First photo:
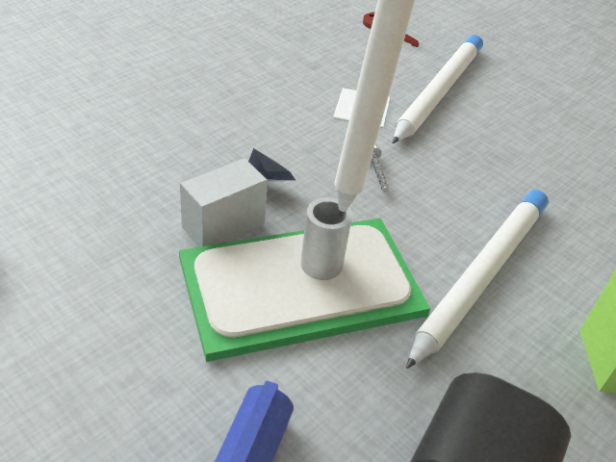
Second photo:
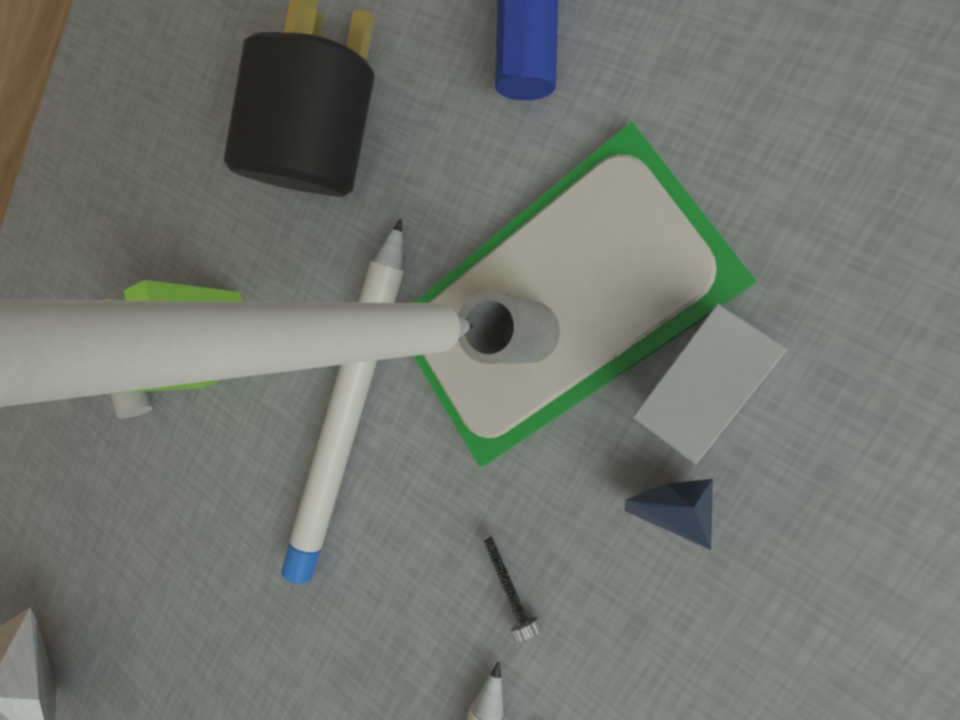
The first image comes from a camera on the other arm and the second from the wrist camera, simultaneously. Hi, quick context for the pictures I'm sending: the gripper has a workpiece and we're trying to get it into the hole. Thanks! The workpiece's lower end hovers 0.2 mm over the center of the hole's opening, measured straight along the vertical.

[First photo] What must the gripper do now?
Swing the workpiece's tail end 4° to the left and 4° nearer to the camera, pivoting on its leading end. Move the workpiece 5 mm to the left and 1 mm further from the camera. Then push it straight in.
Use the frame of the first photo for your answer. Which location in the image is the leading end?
(340, 216)
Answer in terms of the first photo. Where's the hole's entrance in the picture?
(329, 212)
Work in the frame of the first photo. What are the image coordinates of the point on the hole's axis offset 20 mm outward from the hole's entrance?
(335, 175)
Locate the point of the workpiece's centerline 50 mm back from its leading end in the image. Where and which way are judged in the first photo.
(367, 112)
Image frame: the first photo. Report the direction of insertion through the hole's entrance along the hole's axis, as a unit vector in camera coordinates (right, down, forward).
[-0.09, 0.71, 0.70]
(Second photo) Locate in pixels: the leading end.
(470, 325)
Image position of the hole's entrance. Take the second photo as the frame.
(488, 327)
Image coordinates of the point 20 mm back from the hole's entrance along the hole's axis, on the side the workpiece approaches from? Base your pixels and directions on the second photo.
(454, 323)
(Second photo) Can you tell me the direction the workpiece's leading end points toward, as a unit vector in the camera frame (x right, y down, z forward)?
[0.46, -0.07, 0.89]
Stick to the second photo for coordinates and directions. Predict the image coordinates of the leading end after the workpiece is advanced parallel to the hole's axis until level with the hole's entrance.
(471, 325)
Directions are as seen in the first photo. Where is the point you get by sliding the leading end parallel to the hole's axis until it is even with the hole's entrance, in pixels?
(340, 216)
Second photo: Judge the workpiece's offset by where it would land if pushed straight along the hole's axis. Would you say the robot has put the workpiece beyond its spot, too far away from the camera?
Yes
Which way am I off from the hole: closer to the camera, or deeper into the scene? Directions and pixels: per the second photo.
Deeper into the scene.
